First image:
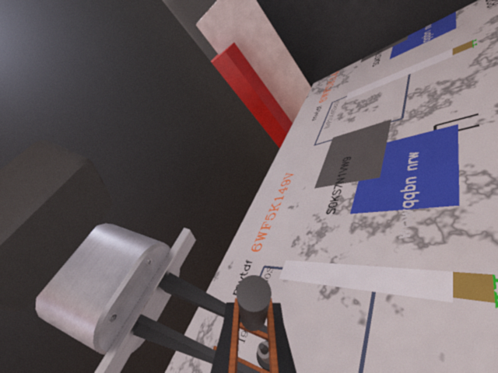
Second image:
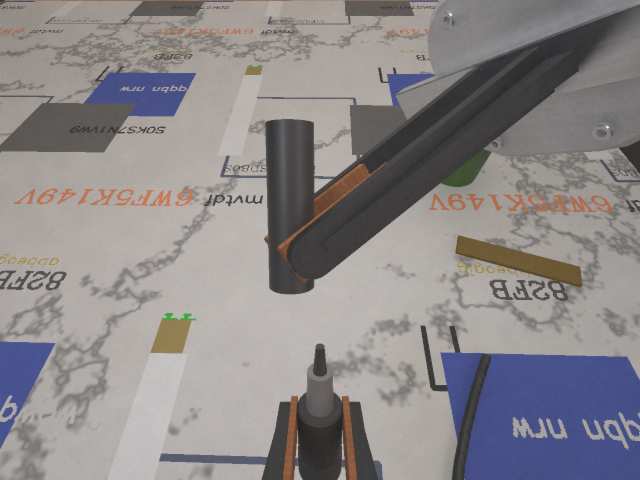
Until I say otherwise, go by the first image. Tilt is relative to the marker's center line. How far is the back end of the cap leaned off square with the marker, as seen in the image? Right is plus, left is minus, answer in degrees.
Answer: 12°
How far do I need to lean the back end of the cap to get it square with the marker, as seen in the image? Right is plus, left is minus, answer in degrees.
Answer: -12°
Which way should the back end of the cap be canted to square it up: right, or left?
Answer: It should be canted left.
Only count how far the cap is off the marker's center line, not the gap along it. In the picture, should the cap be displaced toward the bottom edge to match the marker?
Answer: Yes
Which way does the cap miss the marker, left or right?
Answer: right
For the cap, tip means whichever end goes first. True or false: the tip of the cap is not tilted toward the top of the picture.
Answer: False
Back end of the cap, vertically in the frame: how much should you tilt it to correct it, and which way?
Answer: 5°, up
